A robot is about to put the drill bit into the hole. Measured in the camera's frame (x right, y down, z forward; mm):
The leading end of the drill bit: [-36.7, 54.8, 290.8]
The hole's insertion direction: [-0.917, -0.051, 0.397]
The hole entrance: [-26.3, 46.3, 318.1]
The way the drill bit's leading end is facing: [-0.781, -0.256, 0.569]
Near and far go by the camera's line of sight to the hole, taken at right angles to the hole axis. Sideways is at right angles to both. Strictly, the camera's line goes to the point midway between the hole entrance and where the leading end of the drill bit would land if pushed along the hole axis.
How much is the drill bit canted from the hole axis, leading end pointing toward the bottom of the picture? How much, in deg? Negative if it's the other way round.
-14
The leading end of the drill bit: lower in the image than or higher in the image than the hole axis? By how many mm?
14 mm lower
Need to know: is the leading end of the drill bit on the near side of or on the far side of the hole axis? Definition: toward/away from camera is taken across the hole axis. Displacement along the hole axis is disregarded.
Near side
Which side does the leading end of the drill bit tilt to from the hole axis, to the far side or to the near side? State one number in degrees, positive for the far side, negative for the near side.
10
